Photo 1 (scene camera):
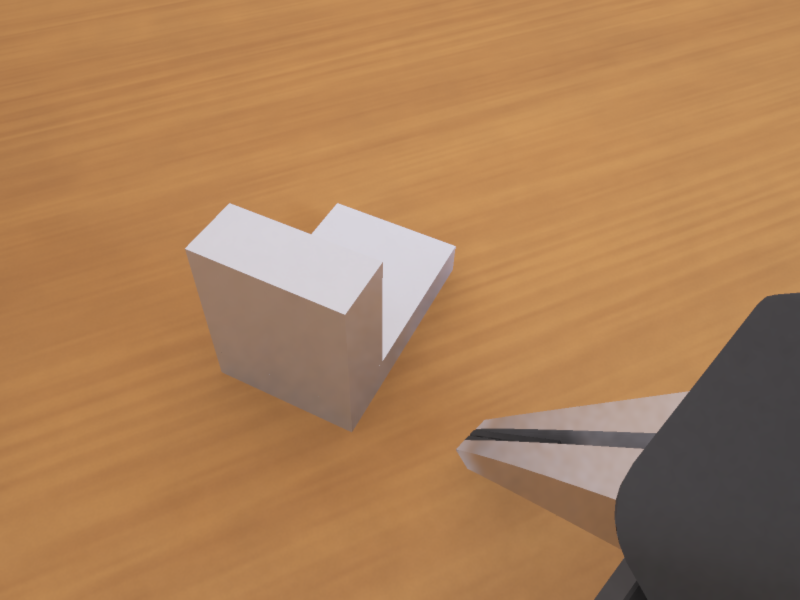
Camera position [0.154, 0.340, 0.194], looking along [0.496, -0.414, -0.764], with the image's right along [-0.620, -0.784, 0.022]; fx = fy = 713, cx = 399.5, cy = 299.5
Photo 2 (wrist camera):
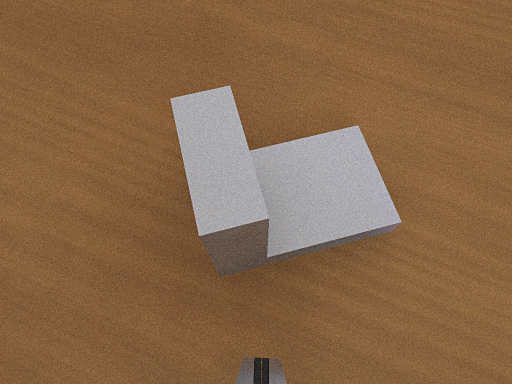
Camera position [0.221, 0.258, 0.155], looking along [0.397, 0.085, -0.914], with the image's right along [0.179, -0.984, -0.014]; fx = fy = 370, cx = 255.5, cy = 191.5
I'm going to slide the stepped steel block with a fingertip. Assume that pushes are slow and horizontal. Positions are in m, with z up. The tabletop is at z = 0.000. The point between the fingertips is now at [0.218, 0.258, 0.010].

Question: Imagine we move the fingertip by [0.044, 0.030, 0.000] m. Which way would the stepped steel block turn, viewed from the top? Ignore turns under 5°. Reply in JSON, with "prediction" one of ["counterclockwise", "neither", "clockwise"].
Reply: {"prediction": "clockwise"}
